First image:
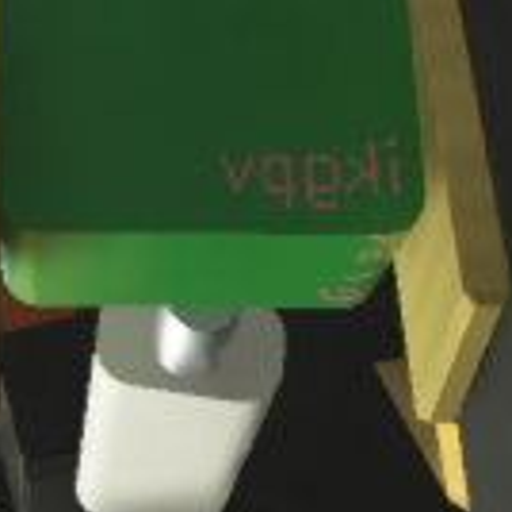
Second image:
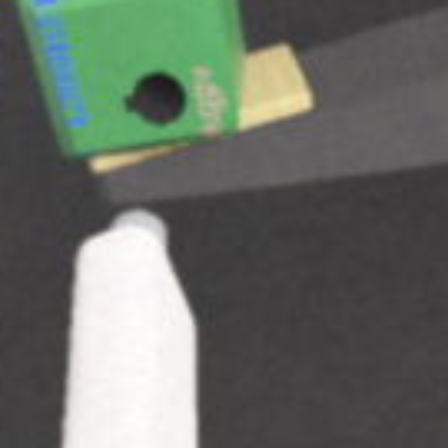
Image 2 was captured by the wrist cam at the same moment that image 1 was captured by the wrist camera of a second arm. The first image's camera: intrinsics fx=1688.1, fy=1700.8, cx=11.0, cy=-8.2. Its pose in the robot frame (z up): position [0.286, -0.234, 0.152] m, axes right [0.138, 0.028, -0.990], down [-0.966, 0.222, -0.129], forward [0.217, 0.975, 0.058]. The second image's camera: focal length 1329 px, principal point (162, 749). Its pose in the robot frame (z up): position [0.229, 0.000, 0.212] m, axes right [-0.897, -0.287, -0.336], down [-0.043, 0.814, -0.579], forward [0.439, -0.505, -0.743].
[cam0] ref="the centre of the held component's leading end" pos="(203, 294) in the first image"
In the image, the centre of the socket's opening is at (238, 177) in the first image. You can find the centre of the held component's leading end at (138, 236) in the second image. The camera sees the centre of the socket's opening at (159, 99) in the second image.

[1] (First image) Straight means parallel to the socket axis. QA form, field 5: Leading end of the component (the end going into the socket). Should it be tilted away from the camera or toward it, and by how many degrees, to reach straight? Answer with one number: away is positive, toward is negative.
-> -5°

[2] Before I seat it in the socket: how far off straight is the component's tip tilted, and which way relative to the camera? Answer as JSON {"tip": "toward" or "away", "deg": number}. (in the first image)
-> {"tip": "away", "deg": 5}

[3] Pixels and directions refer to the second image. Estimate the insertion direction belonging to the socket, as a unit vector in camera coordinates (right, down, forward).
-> [0.08, -0.82, 0.57]

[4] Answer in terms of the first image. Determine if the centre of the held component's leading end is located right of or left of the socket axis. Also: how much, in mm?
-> 0.0 mm

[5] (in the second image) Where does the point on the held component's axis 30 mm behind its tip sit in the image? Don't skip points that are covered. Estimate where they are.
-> (132, 428)

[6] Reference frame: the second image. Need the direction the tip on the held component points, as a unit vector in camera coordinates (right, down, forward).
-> [0.00, -0.80, 0.60]

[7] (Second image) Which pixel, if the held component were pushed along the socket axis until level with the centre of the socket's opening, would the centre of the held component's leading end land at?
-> (159, 99)

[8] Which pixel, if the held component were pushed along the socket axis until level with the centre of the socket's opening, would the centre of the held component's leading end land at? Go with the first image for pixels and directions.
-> (239, 177)

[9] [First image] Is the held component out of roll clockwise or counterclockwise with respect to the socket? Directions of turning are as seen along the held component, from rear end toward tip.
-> Counterclockwise

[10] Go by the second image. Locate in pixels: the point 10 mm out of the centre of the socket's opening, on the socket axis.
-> (151, 148)

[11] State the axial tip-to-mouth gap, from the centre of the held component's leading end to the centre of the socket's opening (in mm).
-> 25.9 mm
